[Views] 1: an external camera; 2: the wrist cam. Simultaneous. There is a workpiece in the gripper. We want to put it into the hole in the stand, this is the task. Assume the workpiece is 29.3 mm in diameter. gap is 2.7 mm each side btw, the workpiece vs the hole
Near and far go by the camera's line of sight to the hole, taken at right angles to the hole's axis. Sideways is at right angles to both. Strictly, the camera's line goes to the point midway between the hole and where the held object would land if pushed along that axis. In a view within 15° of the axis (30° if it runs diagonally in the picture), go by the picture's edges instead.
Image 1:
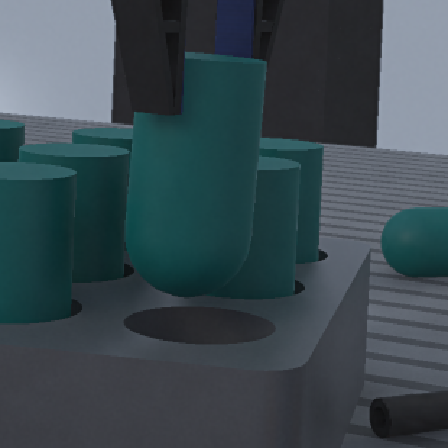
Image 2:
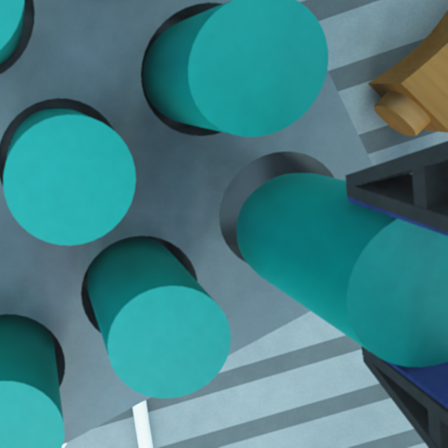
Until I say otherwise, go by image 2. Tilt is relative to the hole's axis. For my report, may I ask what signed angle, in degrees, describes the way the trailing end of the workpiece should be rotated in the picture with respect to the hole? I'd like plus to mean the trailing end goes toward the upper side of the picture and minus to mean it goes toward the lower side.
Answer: -2°
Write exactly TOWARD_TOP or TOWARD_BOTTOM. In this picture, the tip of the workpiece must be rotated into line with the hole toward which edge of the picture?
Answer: TOWARD_TOP
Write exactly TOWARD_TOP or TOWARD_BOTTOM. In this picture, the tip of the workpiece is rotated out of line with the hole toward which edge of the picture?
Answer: TOWARD_BOTTOM
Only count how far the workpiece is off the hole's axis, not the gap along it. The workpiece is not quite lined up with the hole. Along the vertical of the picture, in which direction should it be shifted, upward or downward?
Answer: Upward
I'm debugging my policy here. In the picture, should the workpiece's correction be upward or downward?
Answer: Upward
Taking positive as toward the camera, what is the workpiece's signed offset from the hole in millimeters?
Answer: +5 mm
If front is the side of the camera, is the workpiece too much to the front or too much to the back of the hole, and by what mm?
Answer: Too much to the front, 5 mm.
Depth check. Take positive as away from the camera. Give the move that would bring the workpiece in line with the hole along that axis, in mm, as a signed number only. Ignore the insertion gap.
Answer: +5
